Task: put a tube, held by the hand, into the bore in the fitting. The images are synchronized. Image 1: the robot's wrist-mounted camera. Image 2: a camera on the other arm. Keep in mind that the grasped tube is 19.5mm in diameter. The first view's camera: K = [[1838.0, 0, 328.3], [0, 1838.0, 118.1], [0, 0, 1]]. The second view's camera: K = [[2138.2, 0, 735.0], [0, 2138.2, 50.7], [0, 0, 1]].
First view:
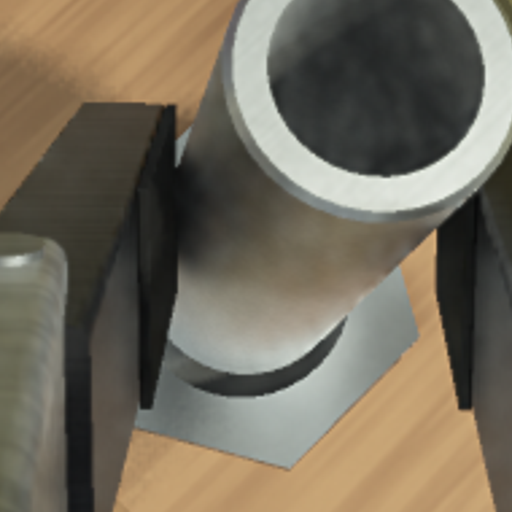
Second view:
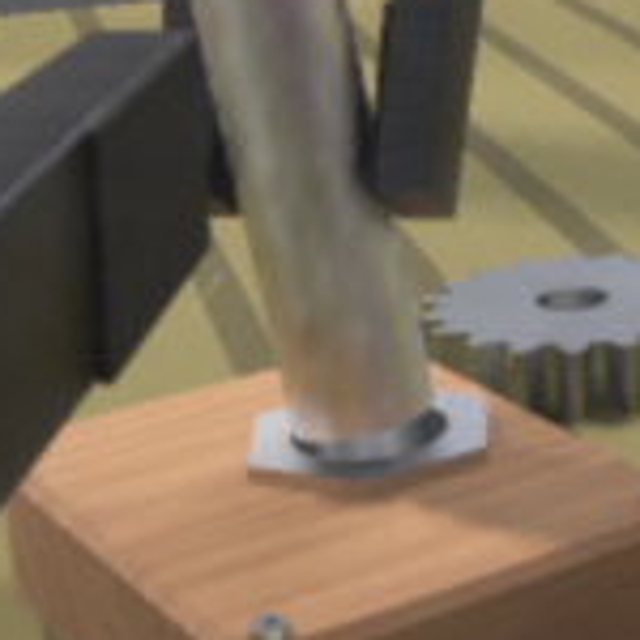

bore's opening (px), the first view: x=242, y=289
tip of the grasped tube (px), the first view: x=245, y=274
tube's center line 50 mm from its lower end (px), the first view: x=331, y=140
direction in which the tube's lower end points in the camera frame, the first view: [-0.17, 0.27, 0.95]
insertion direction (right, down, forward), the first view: [-0.02, 0.28, 0.96]
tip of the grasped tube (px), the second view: x=364, y=413
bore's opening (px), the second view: x=369, y=429
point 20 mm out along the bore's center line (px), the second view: x=359, y=289
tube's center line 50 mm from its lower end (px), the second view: x=282, y=55
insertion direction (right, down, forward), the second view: [0.03, 0.98, 0.21]
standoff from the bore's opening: 3 mm
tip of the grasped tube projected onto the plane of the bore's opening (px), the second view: x=365, y=432
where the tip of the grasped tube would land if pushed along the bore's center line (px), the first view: x=245, y=280
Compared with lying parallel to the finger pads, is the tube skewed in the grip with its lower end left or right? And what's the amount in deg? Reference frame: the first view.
left, 8.9°
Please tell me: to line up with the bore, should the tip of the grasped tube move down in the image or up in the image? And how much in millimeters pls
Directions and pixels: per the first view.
down, 1 mm
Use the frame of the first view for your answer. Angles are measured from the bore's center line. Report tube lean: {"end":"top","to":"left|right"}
{"end":"top","to":"right"}
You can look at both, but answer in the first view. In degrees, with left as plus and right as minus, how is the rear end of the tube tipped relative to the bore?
-8.7°
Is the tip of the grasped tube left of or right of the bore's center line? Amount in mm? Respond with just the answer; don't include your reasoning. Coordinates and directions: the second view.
left, 1 mm
